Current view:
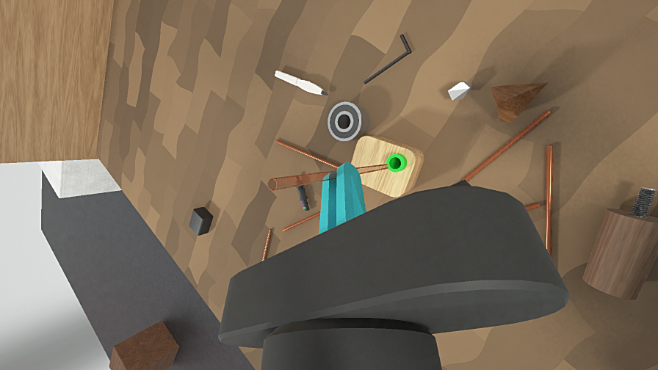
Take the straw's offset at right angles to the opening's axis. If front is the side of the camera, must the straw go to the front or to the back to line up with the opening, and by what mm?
To the back, 4.8 mm.
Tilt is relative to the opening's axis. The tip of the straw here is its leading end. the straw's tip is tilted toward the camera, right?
no
